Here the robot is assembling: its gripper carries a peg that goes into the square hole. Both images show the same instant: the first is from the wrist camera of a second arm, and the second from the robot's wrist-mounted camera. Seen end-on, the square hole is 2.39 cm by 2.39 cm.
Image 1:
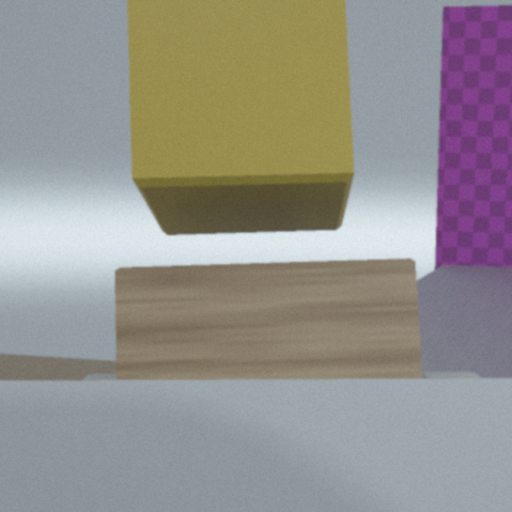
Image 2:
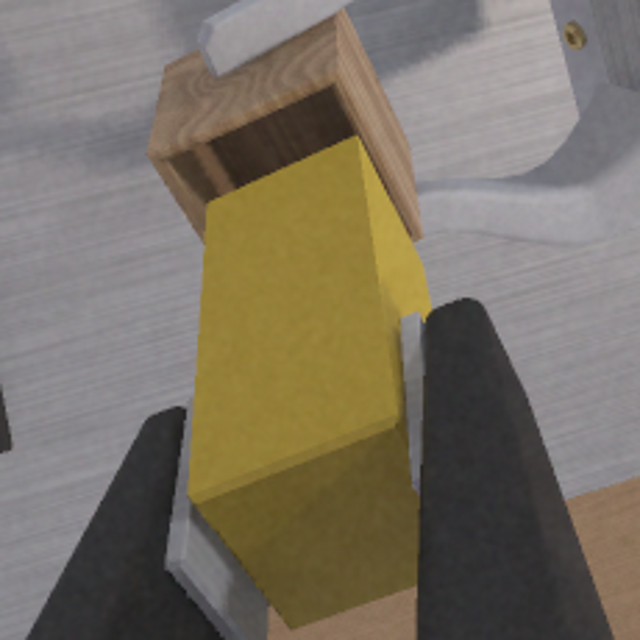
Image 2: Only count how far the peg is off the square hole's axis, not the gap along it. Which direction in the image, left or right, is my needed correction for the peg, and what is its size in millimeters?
Left, 4 mm
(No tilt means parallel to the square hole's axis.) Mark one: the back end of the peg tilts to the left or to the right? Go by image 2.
right
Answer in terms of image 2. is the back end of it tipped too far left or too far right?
right
